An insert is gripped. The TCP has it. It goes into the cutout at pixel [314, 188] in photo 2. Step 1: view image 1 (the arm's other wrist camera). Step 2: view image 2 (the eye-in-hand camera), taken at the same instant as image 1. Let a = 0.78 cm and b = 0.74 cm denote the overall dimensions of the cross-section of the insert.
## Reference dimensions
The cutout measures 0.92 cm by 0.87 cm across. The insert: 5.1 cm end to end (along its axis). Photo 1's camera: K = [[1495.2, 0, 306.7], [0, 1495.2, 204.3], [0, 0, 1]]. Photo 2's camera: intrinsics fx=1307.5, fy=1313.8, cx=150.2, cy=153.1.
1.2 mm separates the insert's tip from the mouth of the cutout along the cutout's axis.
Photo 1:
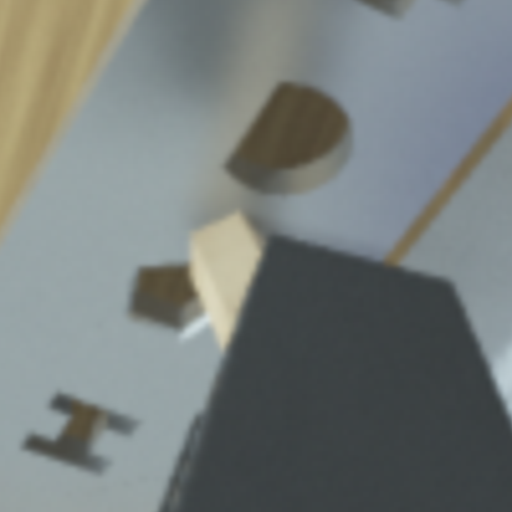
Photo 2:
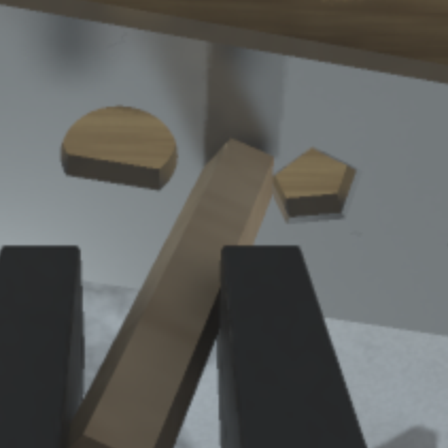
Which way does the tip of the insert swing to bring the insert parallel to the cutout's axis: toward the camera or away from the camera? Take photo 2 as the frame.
Toward
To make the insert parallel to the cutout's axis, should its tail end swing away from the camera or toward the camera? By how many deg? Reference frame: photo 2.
Away, 11°
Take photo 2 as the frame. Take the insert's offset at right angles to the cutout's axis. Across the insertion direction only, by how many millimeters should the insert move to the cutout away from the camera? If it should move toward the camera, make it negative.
+4.2 mm
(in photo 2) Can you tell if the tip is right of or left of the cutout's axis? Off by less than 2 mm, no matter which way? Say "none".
Left
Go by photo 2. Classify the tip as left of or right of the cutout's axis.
Left
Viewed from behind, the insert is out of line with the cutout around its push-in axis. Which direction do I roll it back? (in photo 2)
Clockwise
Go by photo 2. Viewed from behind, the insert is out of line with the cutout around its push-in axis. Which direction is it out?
Counterclockwise
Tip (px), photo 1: (227, 252)
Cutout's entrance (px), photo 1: (174, 299)
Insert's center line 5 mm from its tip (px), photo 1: (239, 277)
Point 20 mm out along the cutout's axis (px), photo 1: (168, 455)
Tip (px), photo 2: (241, 173)
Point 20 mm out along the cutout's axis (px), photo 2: (338, 312)
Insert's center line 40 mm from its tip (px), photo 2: (142, 391)
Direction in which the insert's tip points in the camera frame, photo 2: [0.25, -0.41, 0.88]
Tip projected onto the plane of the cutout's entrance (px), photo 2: (240, 166)
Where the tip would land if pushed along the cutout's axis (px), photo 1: (227, 243)
